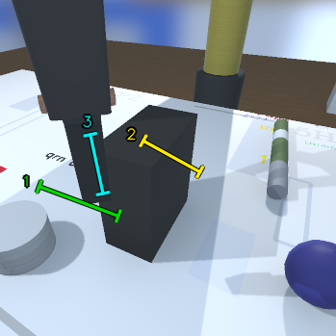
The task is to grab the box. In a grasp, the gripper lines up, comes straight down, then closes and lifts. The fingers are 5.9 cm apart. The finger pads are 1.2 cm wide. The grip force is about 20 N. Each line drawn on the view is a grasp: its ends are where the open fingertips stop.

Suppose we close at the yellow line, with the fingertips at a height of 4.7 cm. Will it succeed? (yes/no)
yes
